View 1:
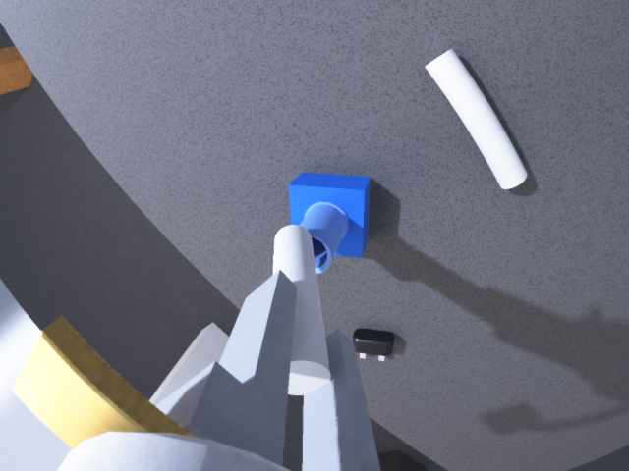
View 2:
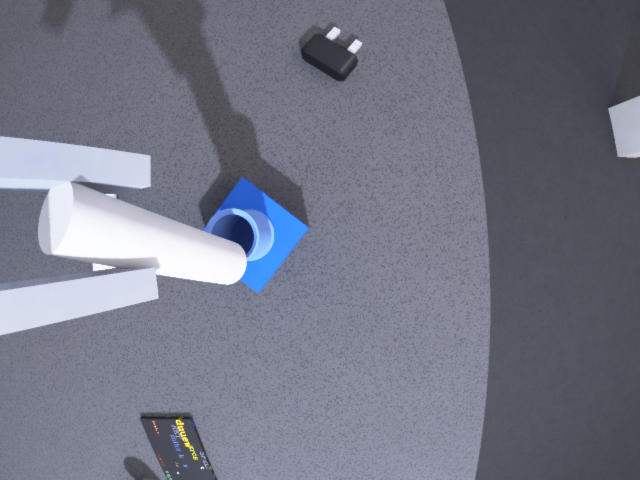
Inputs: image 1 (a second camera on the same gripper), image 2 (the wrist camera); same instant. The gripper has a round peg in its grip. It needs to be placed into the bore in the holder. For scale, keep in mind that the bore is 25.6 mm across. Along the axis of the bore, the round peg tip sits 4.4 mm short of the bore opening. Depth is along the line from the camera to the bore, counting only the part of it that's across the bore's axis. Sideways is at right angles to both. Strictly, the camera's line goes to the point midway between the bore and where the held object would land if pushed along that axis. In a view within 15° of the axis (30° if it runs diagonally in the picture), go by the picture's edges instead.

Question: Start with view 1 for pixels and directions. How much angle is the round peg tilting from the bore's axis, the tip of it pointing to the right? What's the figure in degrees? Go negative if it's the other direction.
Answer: -18.2

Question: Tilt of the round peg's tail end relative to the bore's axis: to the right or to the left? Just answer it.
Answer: Right

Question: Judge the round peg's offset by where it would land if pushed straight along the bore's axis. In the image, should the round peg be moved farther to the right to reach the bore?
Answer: Yes

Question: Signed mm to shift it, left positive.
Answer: -12.8 mm

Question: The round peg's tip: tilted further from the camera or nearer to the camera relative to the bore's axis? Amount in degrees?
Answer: Further, 10.9 degrees

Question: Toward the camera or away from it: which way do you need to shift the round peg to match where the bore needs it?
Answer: Away

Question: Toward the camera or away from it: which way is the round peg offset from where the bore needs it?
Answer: Toward
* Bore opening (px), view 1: (308, 254)
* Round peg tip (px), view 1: (293, 241)
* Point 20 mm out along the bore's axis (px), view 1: (298, 271)
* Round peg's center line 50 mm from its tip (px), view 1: (295, 290)
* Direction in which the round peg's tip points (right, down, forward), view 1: [-0.08, -0.49, 0.87]
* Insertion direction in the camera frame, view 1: [0.29, -0.48, 0.83]
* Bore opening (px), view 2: (231, 236)
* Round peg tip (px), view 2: (227, 262)
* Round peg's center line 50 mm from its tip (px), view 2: (166, 247)
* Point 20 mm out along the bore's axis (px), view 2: (220, 237)
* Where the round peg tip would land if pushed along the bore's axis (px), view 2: (230, 262)
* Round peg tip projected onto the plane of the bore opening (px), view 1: (295, 237)
